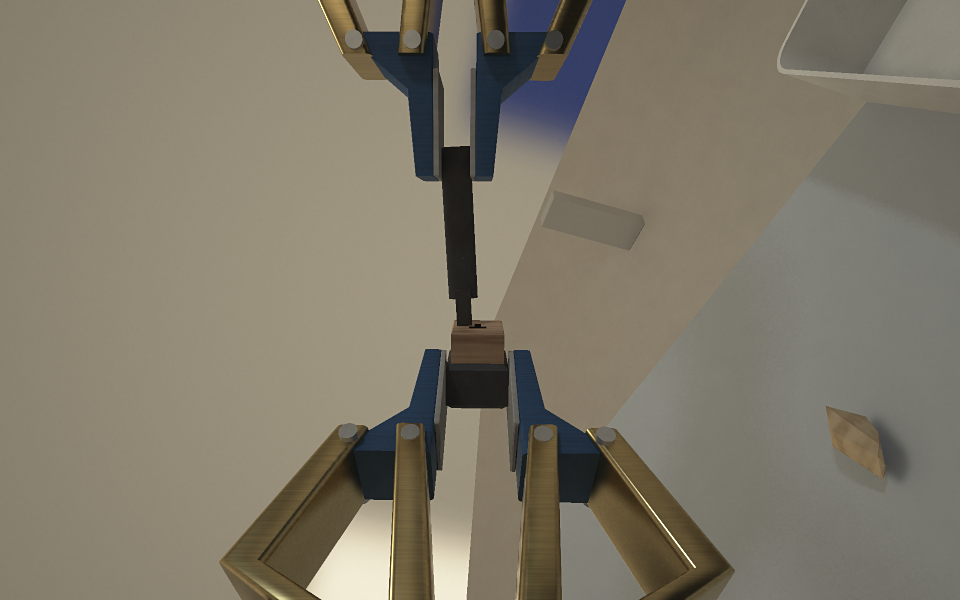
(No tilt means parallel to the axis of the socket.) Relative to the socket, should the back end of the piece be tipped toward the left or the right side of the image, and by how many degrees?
Toward the right side, 3 degrees

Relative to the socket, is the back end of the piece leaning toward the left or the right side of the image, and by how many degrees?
Toward the left side, 3 degrees

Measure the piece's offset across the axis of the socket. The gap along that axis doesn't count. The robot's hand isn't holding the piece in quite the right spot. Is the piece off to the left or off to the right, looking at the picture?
It's off to the left.

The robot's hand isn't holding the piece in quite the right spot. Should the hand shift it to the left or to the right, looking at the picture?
It should shift it to the right.

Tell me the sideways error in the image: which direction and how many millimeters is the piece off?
Left, 4.1 mm
